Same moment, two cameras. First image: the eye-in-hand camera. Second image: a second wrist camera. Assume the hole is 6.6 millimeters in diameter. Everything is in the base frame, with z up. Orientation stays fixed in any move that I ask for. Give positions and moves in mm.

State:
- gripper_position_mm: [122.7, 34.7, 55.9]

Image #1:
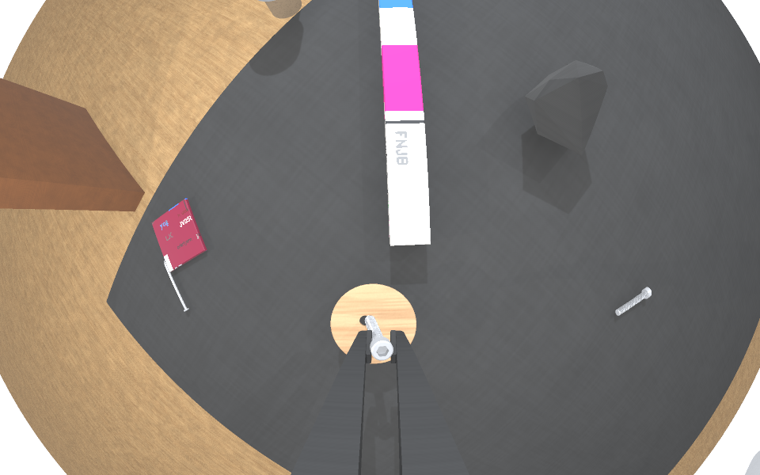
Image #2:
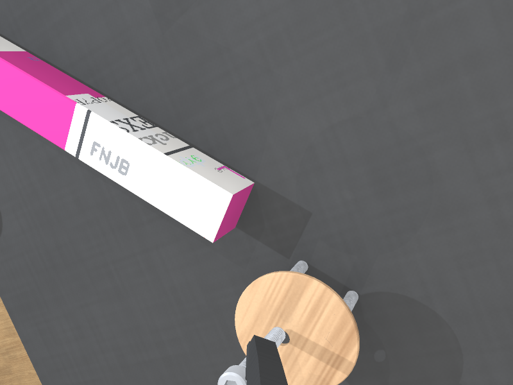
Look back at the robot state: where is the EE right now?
[122.7, 34.7, 55.9]
